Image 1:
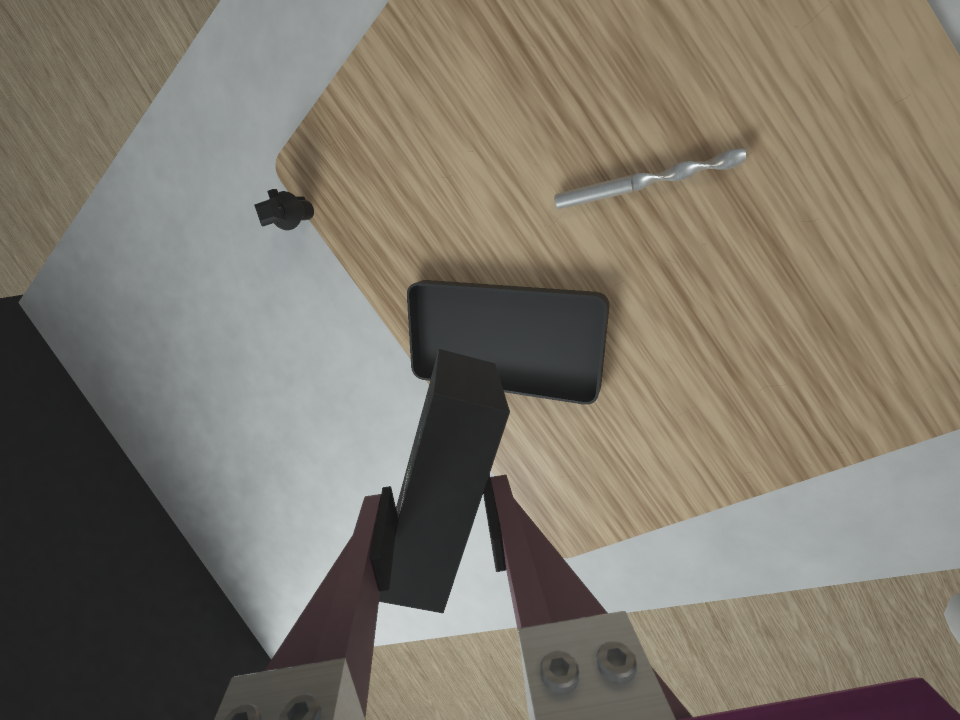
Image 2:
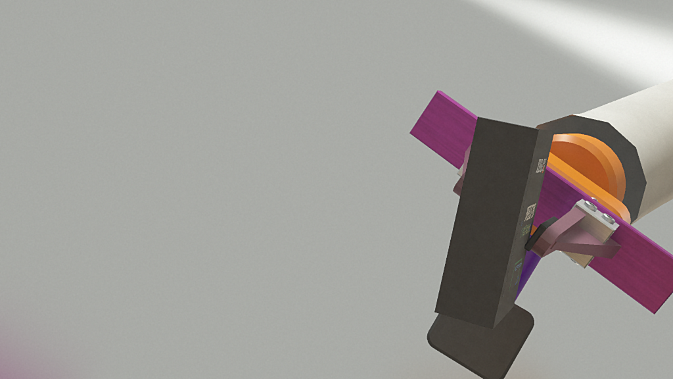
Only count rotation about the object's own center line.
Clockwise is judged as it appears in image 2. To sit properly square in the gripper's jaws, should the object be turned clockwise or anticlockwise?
Clockwise
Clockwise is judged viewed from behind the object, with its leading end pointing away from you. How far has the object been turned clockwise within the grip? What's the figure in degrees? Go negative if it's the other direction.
23
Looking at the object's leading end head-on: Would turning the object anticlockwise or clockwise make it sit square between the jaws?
Clockwise
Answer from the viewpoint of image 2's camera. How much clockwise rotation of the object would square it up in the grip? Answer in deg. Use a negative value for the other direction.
23
